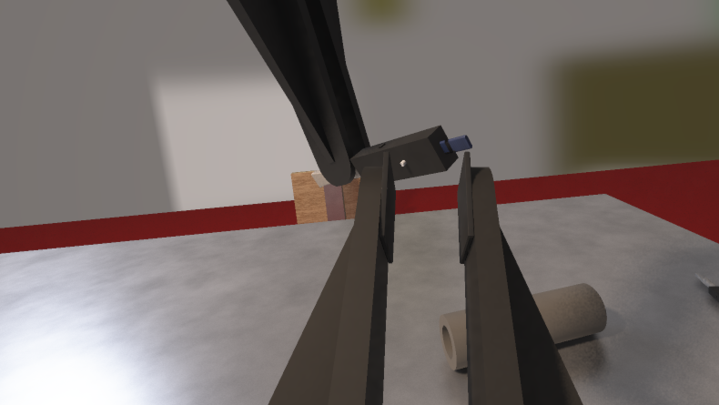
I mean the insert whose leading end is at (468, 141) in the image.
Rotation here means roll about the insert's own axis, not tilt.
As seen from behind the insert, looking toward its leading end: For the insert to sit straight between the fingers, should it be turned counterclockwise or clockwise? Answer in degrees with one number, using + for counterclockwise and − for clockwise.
15
